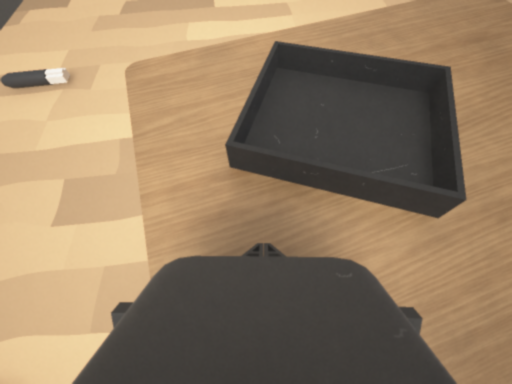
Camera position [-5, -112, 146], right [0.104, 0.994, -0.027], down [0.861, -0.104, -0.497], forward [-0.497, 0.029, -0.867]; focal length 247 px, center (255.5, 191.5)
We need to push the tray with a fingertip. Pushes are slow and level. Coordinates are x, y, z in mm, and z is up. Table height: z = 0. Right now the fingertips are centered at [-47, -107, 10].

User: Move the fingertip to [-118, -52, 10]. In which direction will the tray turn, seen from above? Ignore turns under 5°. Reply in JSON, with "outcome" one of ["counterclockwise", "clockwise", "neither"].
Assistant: {"outcome": "neither"}
